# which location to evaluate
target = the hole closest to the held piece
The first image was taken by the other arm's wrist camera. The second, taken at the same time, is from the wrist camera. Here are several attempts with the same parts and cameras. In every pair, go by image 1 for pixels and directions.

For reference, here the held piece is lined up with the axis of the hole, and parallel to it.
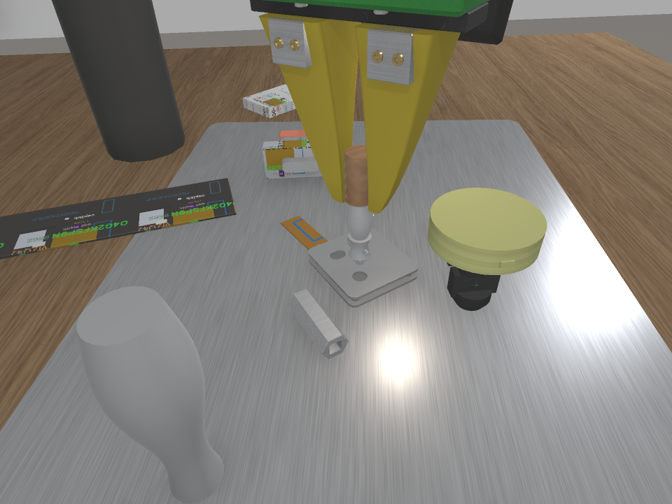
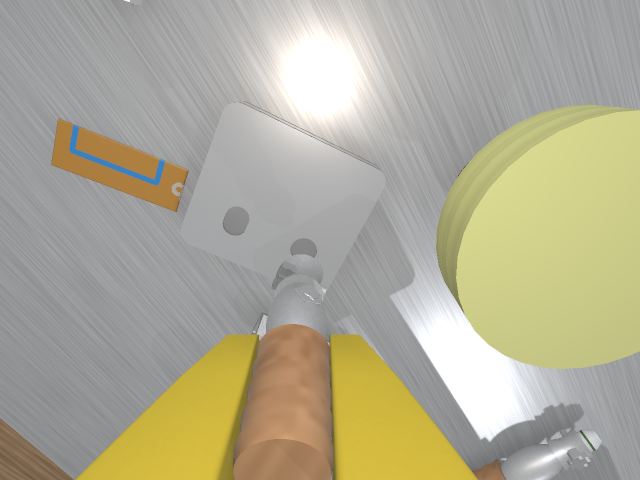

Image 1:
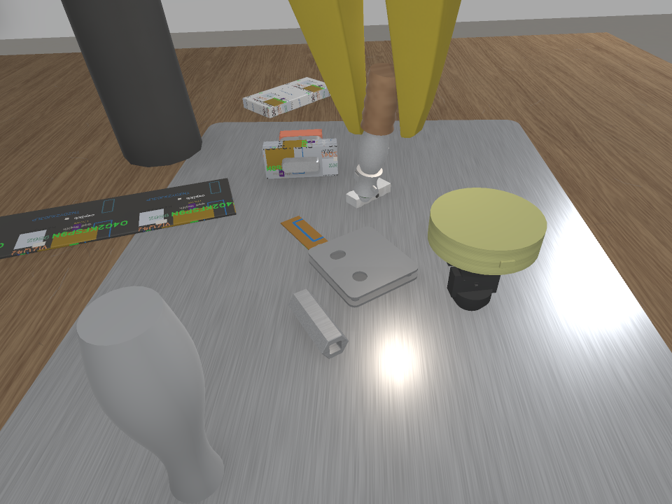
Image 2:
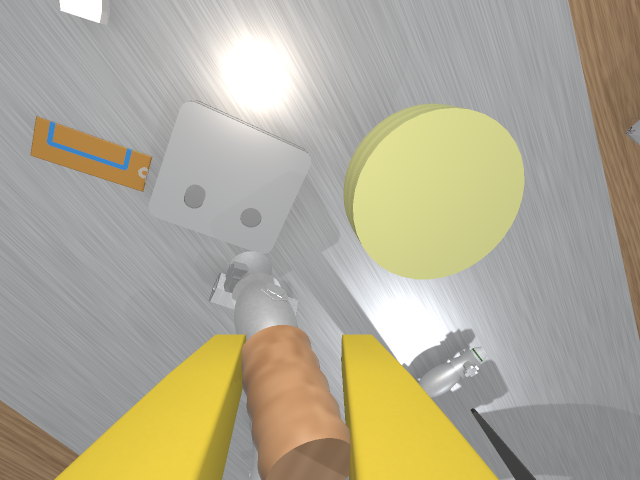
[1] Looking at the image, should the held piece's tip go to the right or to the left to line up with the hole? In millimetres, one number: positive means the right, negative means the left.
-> -2.4
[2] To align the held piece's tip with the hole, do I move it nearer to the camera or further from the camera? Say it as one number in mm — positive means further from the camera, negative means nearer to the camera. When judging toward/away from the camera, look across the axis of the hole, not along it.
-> -4.2
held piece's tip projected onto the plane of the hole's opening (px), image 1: (363, 271)

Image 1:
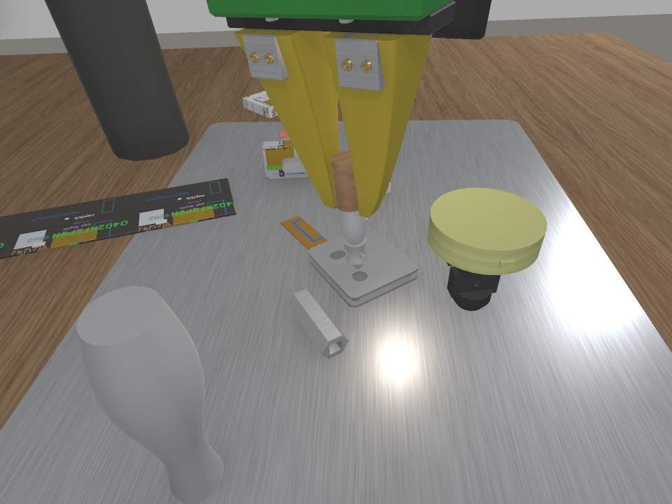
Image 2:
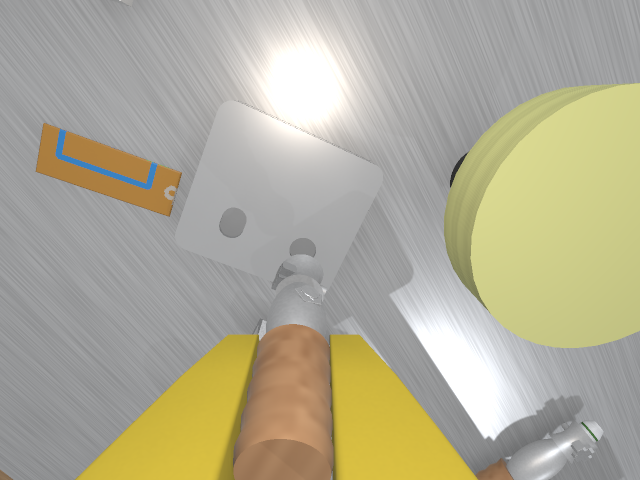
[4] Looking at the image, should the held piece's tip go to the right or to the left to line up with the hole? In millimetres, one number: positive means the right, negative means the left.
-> 1.0
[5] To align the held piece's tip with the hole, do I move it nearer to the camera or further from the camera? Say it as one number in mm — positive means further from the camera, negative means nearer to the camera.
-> 0.9
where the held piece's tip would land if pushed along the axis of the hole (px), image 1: (358, 277)

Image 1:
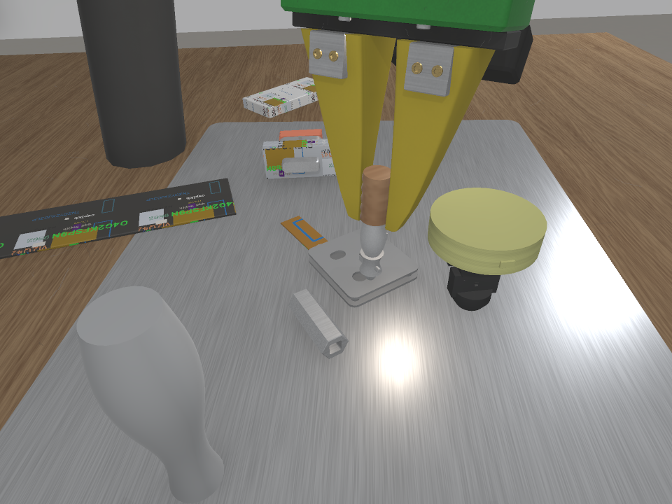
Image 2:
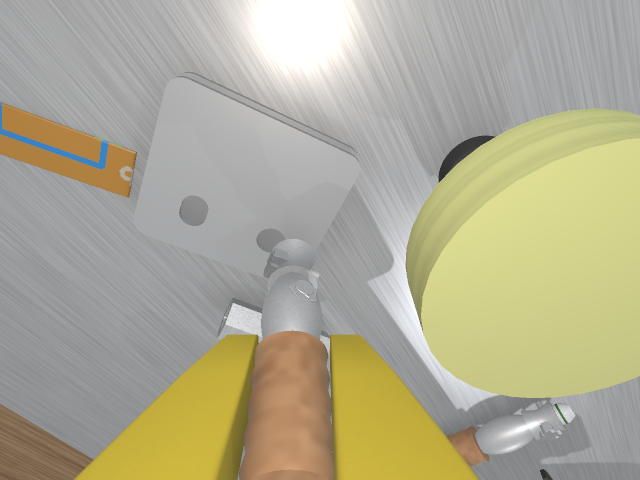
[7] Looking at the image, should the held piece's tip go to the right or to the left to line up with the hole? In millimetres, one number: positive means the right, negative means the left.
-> -5.9
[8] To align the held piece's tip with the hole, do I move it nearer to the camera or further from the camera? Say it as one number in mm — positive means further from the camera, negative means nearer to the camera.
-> 3.5
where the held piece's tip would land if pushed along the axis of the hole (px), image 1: (370, 280)
